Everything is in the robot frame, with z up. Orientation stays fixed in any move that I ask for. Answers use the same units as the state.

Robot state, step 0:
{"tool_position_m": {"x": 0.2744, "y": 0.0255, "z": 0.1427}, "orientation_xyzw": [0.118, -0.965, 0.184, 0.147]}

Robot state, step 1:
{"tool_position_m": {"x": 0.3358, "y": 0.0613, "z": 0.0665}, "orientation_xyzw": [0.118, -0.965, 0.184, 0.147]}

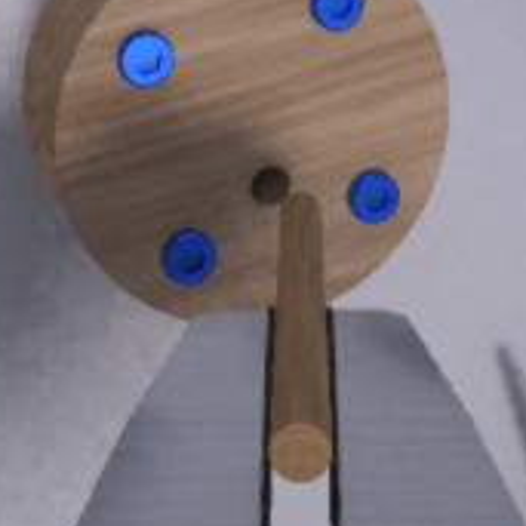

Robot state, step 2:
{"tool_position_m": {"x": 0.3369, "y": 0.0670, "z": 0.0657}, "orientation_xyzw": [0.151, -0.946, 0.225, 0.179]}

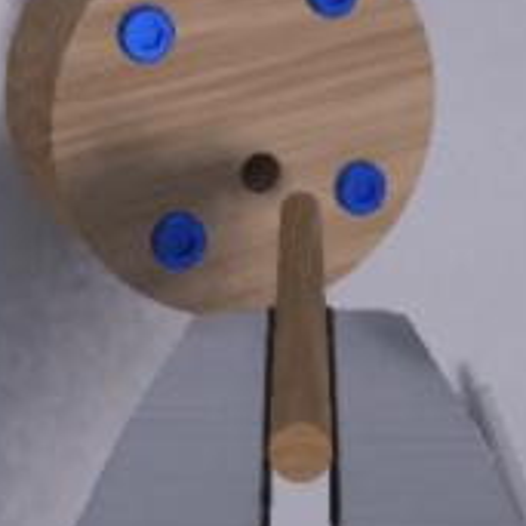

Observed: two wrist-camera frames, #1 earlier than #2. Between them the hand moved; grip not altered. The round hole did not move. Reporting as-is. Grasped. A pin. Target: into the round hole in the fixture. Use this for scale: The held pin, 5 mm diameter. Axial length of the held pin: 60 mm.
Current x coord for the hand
0.3369 m

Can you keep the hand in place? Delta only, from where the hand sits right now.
{"x": 0.0000, "y": 0.0000, "z": 0.0000}
